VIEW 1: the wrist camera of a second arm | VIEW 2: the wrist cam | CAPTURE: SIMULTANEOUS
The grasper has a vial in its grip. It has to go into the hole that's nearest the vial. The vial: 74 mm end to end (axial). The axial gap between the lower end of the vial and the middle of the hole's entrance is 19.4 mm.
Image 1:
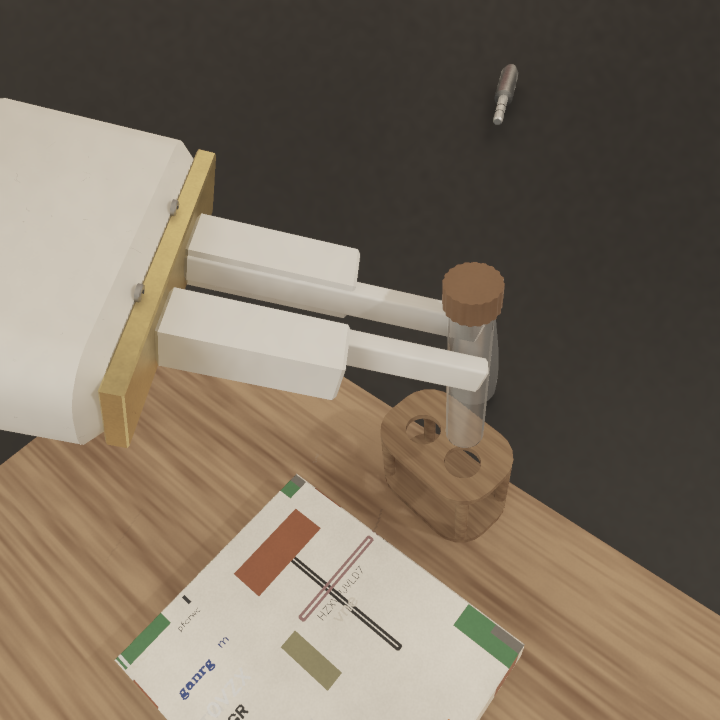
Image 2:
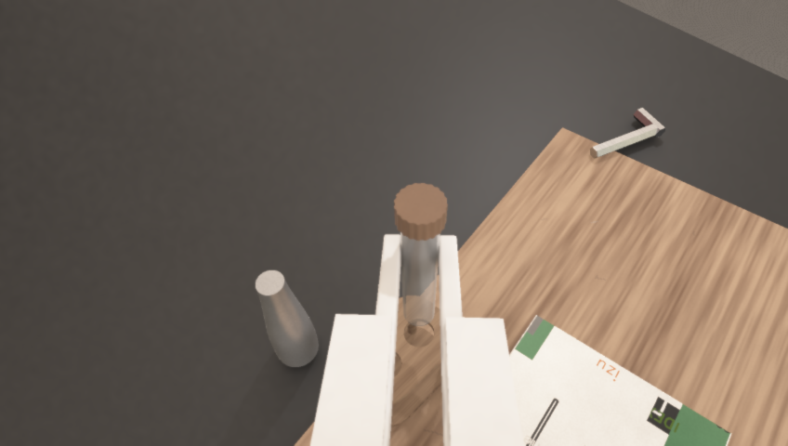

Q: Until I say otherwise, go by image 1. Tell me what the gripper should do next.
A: It's lined up and straight, so push it straight in.
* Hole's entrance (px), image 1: (462,461)
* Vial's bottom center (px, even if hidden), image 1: (464,433)
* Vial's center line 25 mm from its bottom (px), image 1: (466,391)
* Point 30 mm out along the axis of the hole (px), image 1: (465,417)
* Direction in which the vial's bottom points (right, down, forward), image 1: [0.09, 0.63, 0.77]
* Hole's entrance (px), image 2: (419,332)
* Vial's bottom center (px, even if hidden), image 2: (418,312)
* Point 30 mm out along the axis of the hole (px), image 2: (419,300)
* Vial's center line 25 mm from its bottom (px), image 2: (419,283)
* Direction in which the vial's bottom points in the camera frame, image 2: [0.03, 0.59, 0.80]
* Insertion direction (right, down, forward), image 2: [0.03, 0.60, 0.80]
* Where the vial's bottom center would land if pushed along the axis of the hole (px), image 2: (418,332)
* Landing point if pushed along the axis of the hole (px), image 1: (462,461)
